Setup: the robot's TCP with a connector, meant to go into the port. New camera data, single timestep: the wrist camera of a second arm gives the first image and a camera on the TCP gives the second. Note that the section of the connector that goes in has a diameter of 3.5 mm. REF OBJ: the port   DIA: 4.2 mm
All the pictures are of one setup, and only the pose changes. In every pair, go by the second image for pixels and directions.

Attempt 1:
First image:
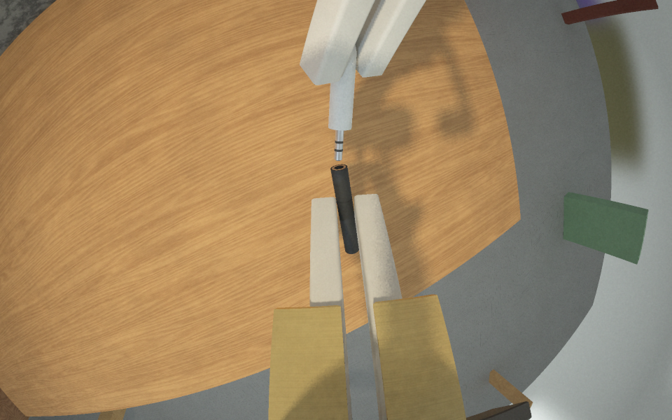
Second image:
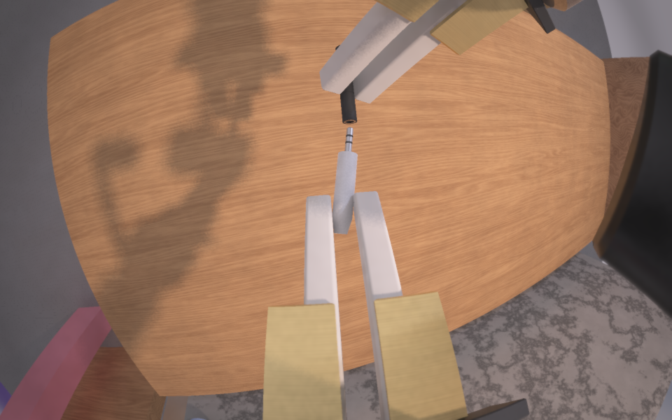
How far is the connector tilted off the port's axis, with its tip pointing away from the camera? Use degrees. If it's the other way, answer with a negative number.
+8

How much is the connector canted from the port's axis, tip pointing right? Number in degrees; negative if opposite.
+9

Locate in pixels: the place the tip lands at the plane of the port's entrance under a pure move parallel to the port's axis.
[349, 121]

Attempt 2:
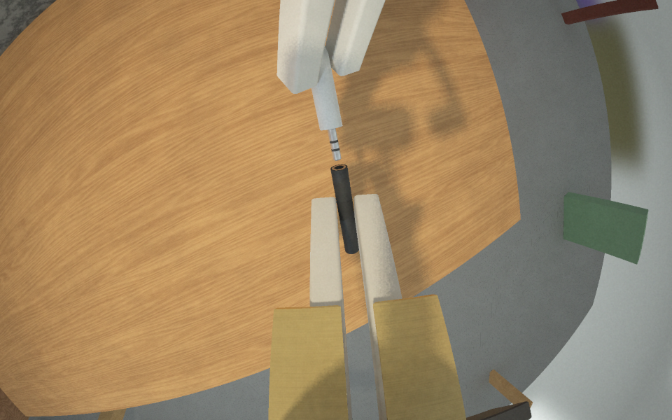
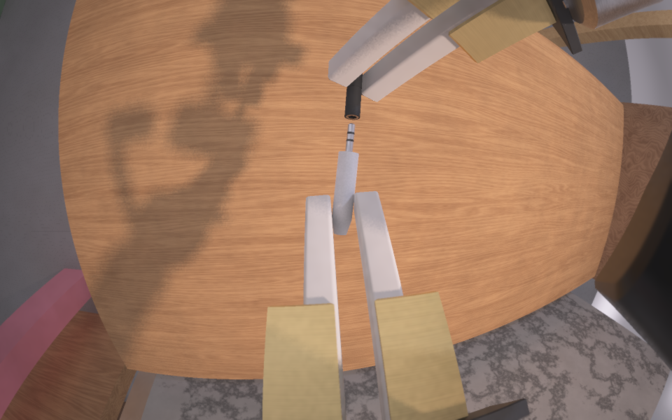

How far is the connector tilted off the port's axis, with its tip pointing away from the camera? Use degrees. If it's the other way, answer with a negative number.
-5

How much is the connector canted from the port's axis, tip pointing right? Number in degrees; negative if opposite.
+2

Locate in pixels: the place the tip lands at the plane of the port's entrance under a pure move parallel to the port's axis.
[352, 117]

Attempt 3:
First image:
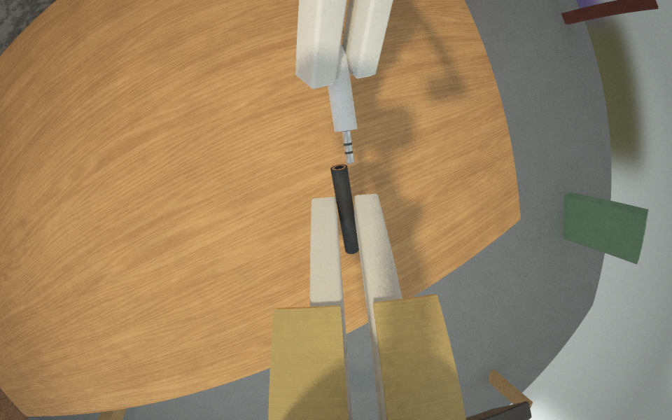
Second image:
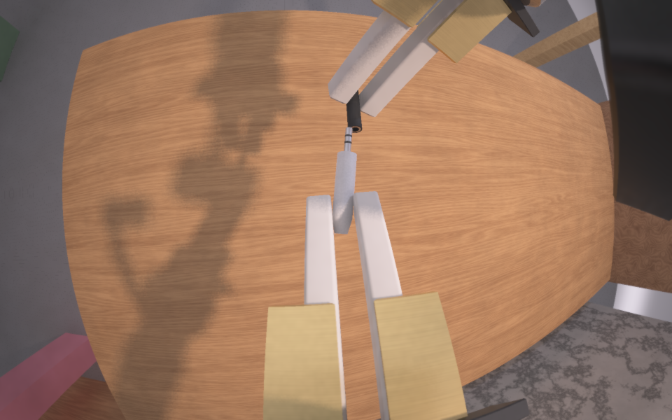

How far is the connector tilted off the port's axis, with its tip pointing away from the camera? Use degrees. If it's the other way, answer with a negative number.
-8

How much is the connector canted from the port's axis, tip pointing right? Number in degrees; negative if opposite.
+7

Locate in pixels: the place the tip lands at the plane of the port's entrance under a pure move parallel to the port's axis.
[348, 125]

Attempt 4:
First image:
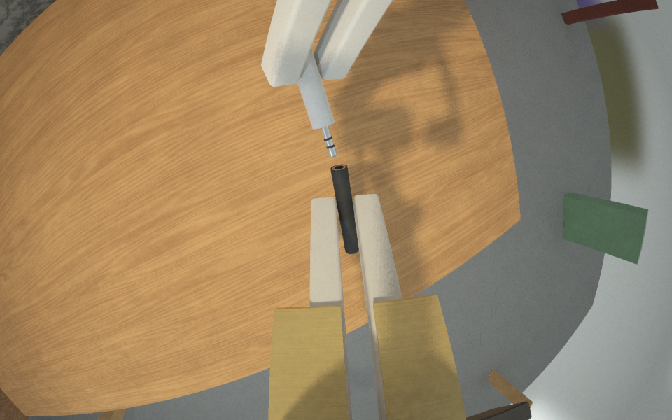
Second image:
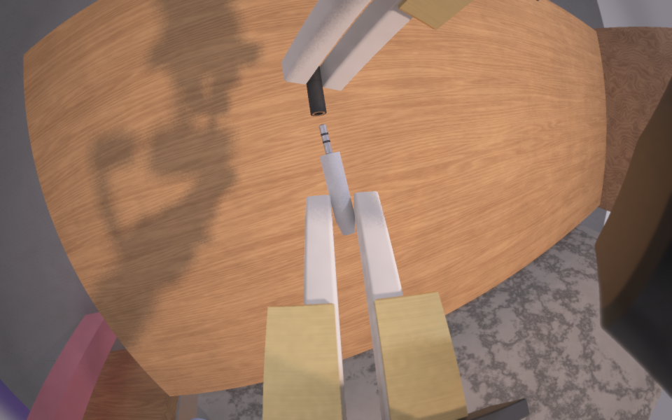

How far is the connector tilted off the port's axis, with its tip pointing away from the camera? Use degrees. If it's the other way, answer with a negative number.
-6

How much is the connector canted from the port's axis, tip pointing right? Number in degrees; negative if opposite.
-5

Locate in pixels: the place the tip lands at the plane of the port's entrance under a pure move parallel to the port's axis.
[320, 114]

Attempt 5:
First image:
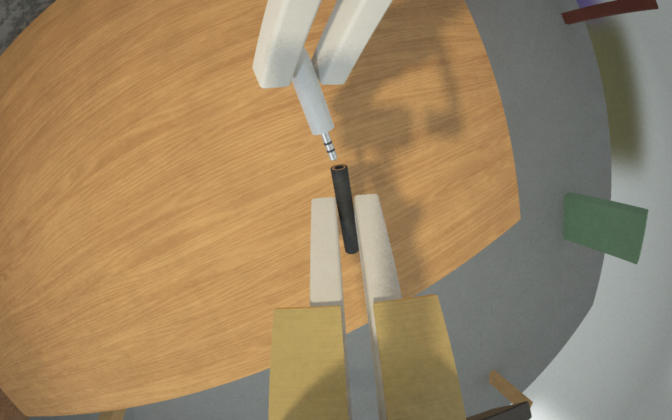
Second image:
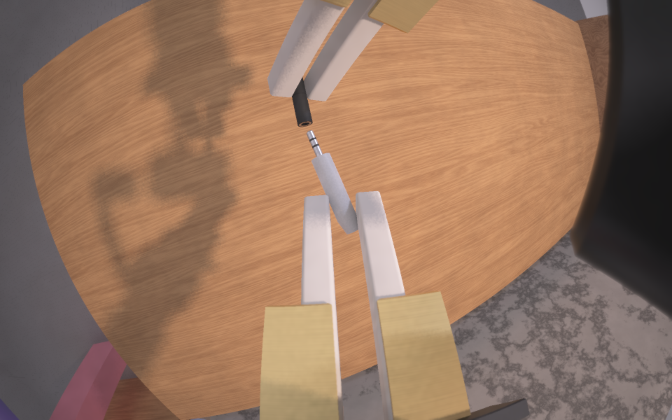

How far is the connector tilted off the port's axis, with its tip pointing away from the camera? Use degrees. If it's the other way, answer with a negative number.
+1

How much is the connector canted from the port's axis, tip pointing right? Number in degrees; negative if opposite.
-11

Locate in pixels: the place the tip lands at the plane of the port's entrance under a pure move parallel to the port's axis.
[307, 124]

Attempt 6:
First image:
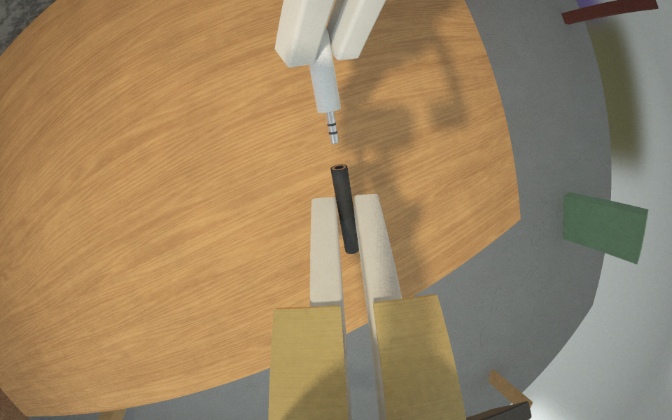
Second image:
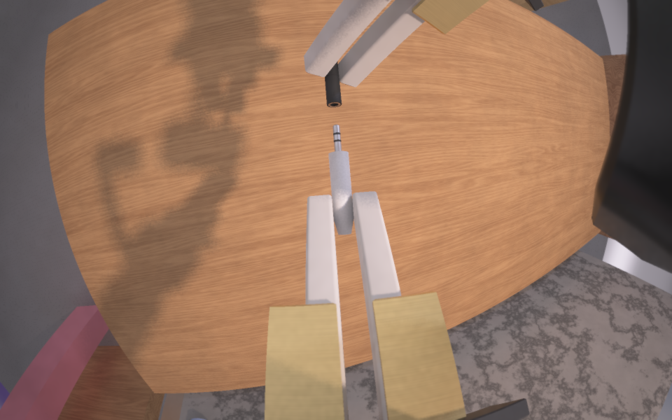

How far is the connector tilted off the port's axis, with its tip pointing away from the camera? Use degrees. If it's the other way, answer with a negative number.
0

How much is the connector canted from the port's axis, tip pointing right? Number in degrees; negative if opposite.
0

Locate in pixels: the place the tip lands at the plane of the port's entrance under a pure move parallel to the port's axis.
[334, 104]
